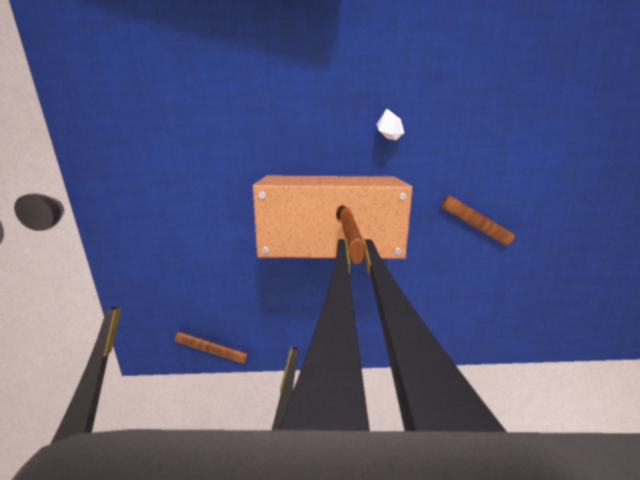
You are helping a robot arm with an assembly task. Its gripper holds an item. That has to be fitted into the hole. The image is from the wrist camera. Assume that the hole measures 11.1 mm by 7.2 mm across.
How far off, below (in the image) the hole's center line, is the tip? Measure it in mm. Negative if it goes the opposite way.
-1.2
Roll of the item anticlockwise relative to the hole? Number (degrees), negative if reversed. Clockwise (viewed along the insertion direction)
0
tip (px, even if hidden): (346, 216)
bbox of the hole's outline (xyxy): [336, 205, 348, 223]
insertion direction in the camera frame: [0.00, -0.32, 0.95]
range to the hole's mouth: 19.1 cm
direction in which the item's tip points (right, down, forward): [0.00, -0.31, 0.95]
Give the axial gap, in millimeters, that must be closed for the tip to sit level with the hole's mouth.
Hard to tell when looking along the axis: roughly 0 to 17 mm. A look from the side would settle it.
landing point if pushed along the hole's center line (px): (345, 212)
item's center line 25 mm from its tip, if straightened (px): (349, 227)
